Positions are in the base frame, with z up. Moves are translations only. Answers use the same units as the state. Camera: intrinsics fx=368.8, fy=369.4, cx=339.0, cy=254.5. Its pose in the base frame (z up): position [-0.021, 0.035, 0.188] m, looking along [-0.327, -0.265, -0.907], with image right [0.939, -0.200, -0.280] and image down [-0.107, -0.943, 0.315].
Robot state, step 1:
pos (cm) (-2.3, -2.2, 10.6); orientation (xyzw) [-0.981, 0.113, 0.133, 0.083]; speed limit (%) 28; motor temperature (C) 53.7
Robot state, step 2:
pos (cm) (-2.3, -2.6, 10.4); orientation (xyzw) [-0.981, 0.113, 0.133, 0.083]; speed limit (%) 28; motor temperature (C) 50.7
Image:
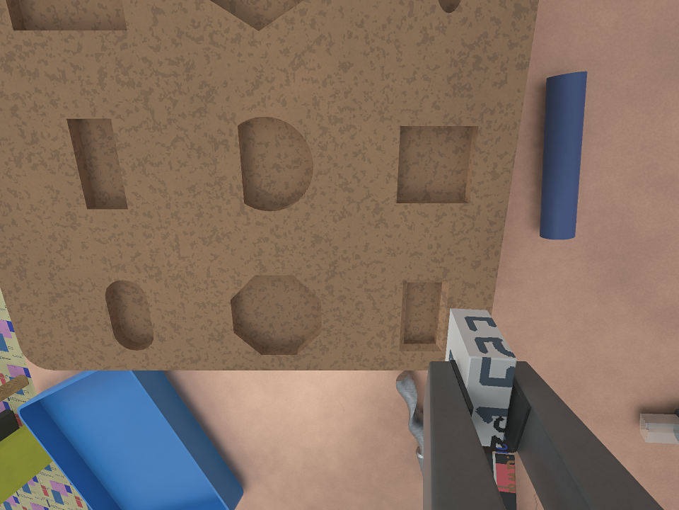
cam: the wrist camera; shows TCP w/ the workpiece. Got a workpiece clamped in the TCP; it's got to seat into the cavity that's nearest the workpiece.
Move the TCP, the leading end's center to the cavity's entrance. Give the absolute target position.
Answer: (-3.7, -3.2, 7.3)
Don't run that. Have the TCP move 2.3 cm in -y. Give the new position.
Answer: (-2.3, -4.9, 10.4)
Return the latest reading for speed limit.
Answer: 28%
